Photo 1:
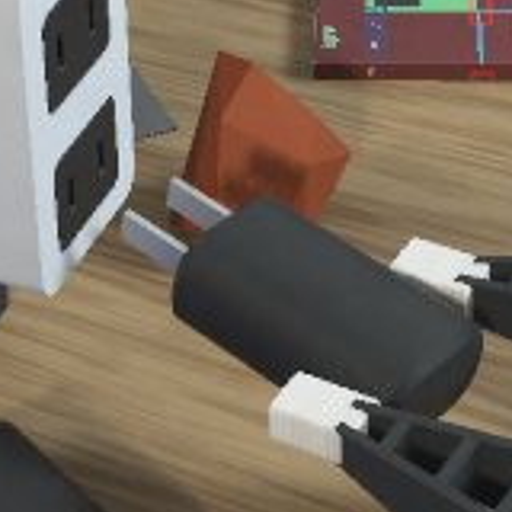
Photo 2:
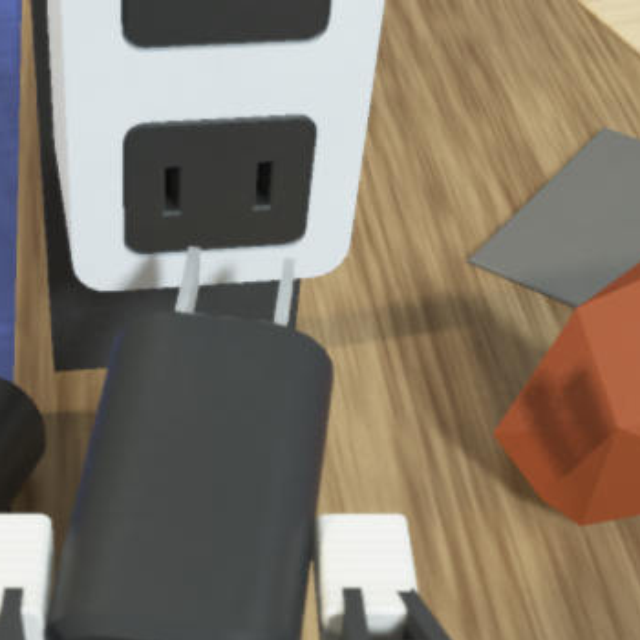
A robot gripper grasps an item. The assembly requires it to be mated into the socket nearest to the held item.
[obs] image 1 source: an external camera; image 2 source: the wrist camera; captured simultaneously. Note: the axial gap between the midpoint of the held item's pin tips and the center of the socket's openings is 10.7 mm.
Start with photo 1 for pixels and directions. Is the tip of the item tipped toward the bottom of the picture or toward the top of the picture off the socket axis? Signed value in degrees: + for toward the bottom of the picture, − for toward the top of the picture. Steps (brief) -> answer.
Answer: Tip at [146, 206]
50 mm back along its center line: [373, 353]
If it were straight, that would be at [420, 269]
The difference has a component of 92.1 px toward the bottom of the picture
At about 5.87 px/mm, that's 92.1 / 5.87 = 15.7 mm
Its rear end leans asin(15.7 / 50) = 18° that way, so its tip points toward the top of the picture
=> -18

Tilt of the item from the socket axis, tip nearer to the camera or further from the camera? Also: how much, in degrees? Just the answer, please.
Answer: Further, 7°

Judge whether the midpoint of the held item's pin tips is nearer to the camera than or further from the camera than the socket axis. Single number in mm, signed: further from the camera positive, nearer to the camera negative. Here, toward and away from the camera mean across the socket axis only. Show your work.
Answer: Photo 1: tip at [146, 206], socket at [87, 174]
Photo 2: tip at [241, 267], socket at [218, 188]
Let g be the gap along the axis, d the offset away from photo 1's camera, and s the offset downward in photo 1
s ≈ 3.2 mm
In photo 1 it looks 11.7 mm out along the axis: 0.93 g + 0.37 d = 11.7
In photo 2 it looks 0.0 mm across the axis (right is positive): 0.56 d - 0.83 s = 0.0
Solving: g = 10.7 mm, d = 4.7 mm
=> 4.7
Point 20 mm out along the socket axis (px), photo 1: [190, 198]
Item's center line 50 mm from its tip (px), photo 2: [183, 582]
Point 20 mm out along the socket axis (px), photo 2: [243, 276]
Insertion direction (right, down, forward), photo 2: [-0.14, -0.74, 0.66]
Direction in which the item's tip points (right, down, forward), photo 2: [0.16, -0.83, 0.53]
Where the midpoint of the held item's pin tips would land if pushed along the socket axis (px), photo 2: [228, 221]
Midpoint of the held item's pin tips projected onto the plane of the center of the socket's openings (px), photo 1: [92, 193]
